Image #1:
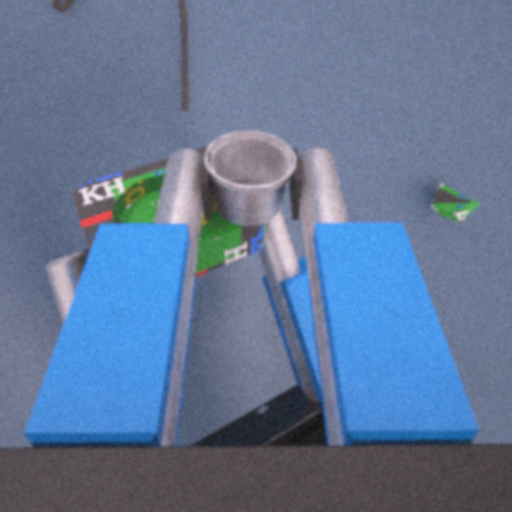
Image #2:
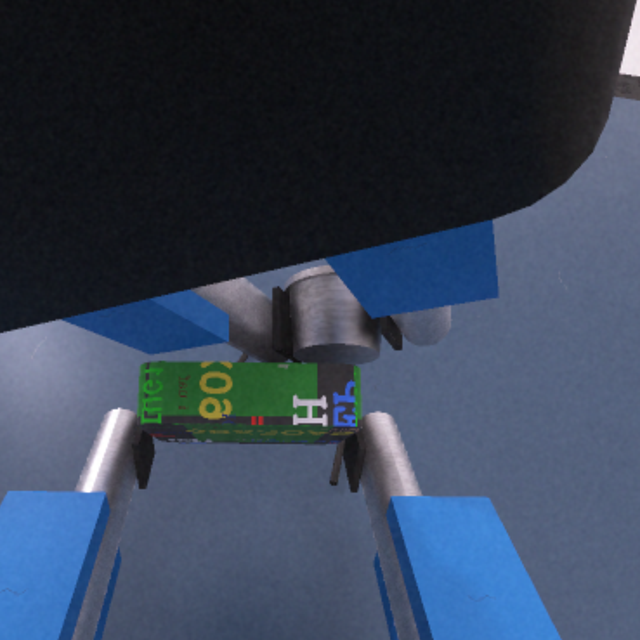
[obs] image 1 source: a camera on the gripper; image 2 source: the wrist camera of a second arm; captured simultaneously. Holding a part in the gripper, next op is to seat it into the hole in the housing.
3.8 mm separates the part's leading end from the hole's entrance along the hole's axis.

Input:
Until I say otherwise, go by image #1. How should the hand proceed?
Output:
Tilt the part's tail end 2.1° to the left, pivoting on its leading end. Move the part 29.2 mm to the left and 4.8 mm further from the camera. Then guide it straight in.
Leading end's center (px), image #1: (248, 201)
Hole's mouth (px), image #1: (162, 206)
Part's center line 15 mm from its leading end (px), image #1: (249, 167)
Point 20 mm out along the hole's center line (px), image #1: (155, 161)
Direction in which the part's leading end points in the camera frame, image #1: [-0.05, 0.80, 0.60]
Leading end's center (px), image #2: (335, 355)
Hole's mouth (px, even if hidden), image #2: (240, 380)
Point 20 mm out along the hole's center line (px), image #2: (241, 316)
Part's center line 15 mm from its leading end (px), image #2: (336, 302)
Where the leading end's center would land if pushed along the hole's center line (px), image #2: (336, 369)
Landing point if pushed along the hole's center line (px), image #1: (248, 208)
